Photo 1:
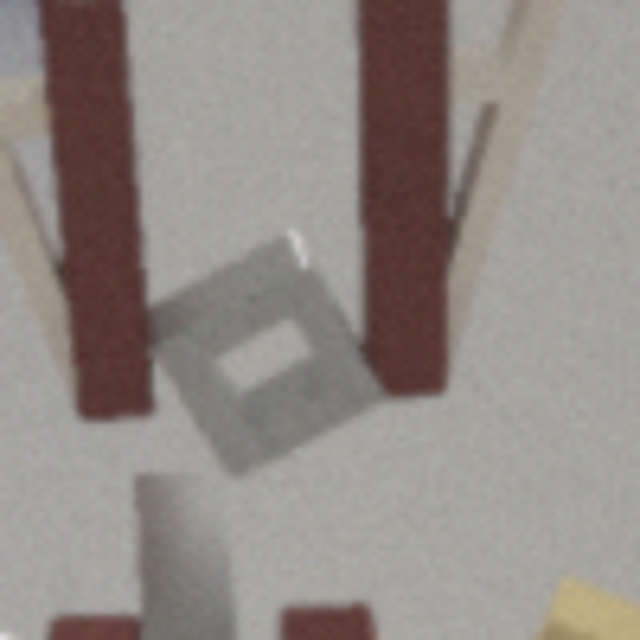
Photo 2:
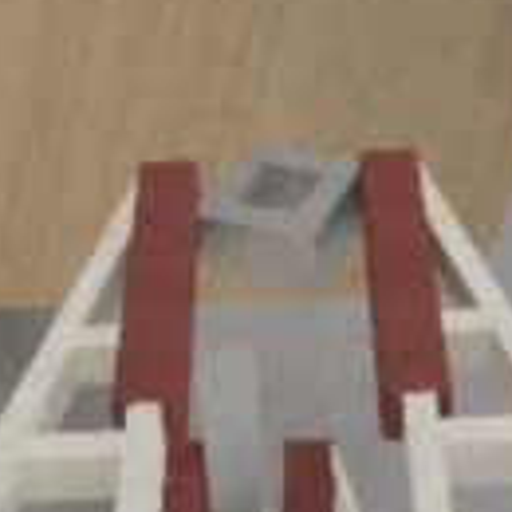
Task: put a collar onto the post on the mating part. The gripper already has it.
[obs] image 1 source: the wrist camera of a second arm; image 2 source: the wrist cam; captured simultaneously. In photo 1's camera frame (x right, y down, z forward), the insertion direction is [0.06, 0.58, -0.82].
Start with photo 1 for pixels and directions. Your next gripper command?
Swing the collar's back end 4° to the right and 3° nearer to the camera, pivoting on its leading end. Twist it 25° anticlockwise, as seen from its back end. Shift the collar 8.3 mm to the left and 0.8 mm nearer to the camera. Then slide it straight on.
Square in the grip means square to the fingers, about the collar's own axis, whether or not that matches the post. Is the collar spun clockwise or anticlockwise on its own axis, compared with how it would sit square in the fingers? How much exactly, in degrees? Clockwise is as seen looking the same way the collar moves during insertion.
25° clockwise
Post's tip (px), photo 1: (179, 508)
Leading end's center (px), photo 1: (270, 377)
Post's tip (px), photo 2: (225, 368)
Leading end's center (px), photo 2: (287, 241)
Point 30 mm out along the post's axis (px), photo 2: (207, 171)
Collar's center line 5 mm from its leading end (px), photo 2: (281, 206)
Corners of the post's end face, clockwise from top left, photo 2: (199, 350), (252, 348), (252, 386), (197, 388)
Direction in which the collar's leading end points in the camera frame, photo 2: [0.14, 0.85, 0.51]
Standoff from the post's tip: 19.2 mm
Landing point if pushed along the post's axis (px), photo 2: (294, 363)
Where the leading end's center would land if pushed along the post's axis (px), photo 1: (289, 505)
